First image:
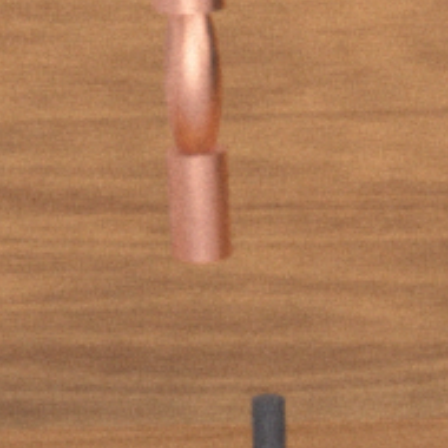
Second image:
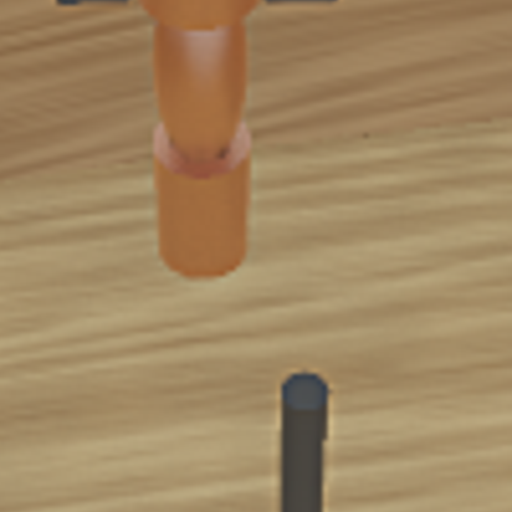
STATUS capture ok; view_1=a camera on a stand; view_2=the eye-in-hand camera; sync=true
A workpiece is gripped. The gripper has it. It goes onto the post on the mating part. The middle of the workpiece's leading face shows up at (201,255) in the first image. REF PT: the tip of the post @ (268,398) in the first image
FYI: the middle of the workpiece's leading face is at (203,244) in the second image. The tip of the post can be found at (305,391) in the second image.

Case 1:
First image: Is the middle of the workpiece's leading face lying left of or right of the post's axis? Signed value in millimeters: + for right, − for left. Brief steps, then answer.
Bottom at (201,255), post at (268,398)
Gap along the axis ≈ 22.8 mm
Pushed straight on, it lands at (207,389)
Its miss has a component of 60.6 px left
Scale that way ≈ 6.04 px/mm
Offset = 60.6 / 6.04 = 10.0 mm
Answer: -10.0
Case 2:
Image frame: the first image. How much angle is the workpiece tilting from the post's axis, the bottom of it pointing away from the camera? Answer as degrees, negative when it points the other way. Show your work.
If it were straight, the workpiece would be seen about 78° from end-on
It's seen about 74° from end-on
Its rear end leans 78 - 74 = 4° towards the camera, so its bottom points away from the camera
Answer: 4
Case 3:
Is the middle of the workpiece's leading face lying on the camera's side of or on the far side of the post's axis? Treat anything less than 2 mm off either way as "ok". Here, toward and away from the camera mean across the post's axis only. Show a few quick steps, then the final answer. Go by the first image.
The first image: bottom at (201,255), post at (268,398)
The second image: bottom at (203,244), post at (305,391)
Let g be the gap along the axis, d the offset away from the first image's camera, and s the offset to the right in the first image
s ≈ -10.0 mm
In the first image it looks 23.6 mm out along the axis: 0.96 g + 0.28 d = 23.6
In the second image it looks 15.6 mm out along the axis: 0.59 g + 0.75 d + 0.28 s = 15.6
Solving: g = 22.6 mm, d = 6.7 mm
Answer: far side
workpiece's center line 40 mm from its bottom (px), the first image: (189,7)
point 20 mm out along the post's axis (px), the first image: (264,279)
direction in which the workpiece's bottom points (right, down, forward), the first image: [0.01, 0.91, 0.40]
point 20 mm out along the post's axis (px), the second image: (309,282)
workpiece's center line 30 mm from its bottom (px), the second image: (200,58)
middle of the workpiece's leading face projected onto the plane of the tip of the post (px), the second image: (207,370)
